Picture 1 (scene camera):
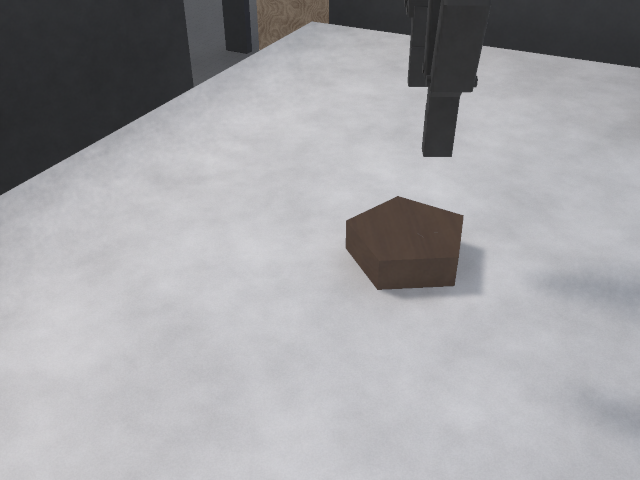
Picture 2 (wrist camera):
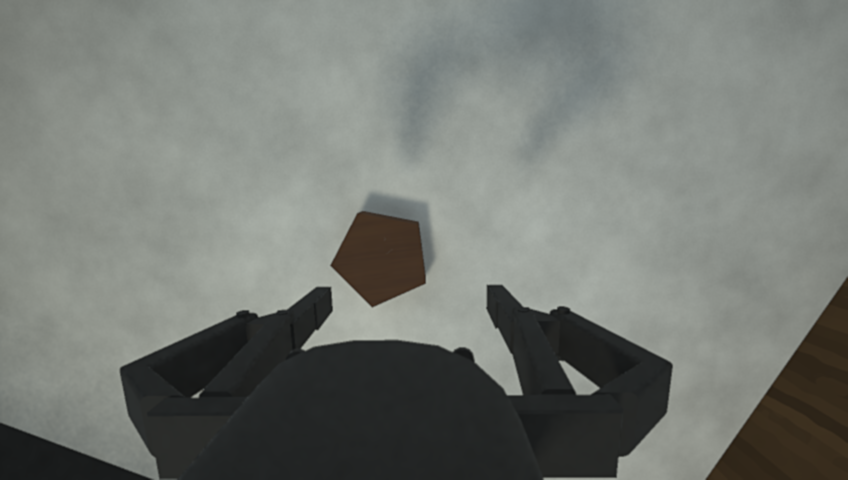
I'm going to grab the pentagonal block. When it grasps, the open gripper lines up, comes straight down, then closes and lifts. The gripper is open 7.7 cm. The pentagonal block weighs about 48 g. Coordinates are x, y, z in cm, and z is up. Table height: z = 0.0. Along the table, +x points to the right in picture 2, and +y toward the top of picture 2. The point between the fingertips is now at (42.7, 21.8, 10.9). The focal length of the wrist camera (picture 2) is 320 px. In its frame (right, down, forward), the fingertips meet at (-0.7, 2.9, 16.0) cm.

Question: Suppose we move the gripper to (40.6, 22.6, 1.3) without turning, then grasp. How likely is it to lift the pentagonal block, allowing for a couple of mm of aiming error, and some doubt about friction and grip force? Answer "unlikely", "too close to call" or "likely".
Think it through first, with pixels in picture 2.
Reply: Open fingertips: (341, 246) and (438, 245)
Their height above the table: 1.3 cm
Way in: a finger hits the pentagonal block at (338, 256).
Answer: unlikely
